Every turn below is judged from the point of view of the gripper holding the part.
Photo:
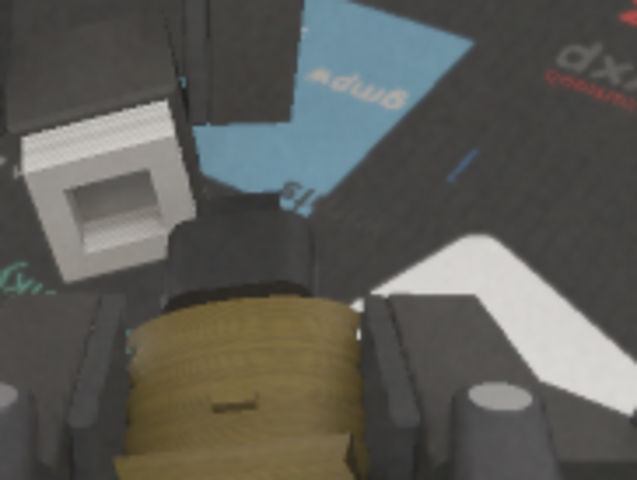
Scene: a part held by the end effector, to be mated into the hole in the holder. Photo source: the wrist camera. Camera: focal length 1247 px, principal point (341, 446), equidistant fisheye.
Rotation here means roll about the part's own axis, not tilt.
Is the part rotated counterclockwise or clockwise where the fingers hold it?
Counterclockwise
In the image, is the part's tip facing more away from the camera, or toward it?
Away
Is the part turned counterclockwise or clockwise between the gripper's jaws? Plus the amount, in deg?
Counterclockwise, 10°
